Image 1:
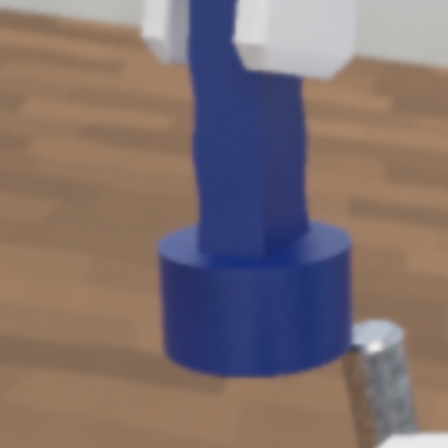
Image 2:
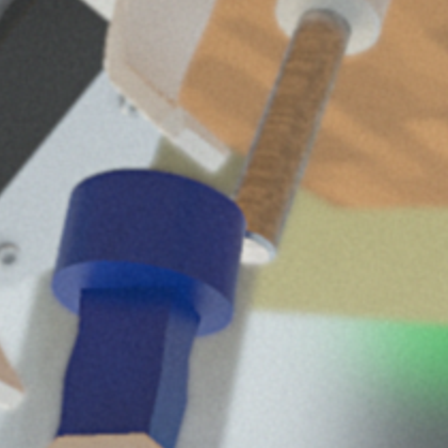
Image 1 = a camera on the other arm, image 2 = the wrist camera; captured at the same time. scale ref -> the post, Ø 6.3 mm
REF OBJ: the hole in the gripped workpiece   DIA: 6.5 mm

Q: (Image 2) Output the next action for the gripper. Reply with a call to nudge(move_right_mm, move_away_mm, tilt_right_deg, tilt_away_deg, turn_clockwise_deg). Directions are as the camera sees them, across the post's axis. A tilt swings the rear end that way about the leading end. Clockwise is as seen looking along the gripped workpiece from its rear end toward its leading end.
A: nudge(9.5, 4.4, -11, -2, 0)
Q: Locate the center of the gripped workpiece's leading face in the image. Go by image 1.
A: [258, 345]
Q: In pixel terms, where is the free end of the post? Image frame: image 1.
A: [368, 332]
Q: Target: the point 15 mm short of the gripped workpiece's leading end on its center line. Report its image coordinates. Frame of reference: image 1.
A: [252, 187]
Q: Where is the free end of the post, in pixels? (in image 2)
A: [244, 250]
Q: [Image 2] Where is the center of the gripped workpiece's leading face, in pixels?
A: [157, 211]
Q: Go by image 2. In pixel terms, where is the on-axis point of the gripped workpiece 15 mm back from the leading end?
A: [132, 351]
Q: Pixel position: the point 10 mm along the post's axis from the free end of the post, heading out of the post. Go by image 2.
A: [214, 335]
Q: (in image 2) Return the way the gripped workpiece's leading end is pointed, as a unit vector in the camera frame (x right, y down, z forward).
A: [0.20, -0.87, 0.46]
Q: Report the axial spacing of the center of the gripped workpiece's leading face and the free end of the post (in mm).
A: 1.7
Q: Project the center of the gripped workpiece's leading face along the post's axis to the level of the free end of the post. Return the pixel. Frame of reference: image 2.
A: [162, 197]
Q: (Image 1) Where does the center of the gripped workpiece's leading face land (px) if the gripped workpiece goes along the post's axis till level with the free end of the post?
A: [262, 361]
